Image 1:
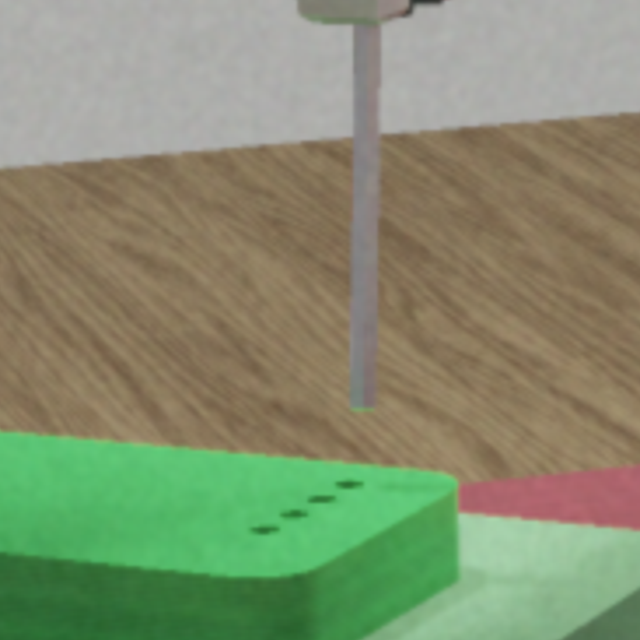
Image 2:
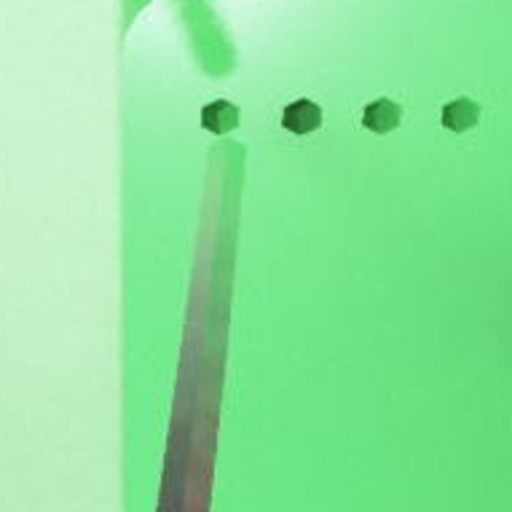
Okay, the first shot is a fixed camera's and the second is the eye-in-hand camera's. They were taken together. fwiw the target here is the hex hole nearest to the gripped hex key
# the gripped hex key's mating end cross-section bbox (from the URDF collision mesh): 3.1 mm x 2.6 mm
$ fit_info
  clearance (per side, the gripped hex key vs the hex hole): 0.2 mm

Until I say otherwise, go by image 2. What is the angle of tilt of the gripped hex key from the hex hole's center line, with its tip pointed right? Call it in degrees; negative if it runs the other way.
+7

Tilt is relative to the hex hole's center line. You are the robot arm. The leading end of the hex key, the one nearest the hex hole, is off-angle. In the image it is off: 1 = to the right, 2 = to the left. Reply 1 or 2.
1

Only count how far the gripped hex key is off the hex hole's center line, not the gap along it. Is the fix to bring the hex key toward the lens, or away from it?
Away from the lens, 2 mm.
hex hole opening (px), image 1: (349, 484)
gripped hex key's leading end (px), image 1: (362, 408)
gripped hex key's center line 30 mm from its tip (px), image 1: (366, 107)
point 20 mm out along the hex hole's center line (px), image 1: (341, 291)
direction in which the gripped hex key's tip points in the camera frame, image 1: [-0.02, 0.96, 0.28]
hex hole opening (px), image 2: (220, 117)
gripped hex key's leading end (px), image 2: (227, 153)
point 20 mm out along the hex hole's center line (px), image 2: (237, 280)
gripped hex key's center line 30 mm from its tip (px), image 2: (190, 461)
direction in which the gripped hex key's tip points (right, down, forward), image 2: [0.12, -0.44, 0.89]
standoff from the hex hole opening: 8 mm
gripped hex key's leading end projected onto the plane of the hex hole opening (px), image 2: (220, 95)
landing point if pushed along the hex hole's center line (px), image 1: (365, 485)
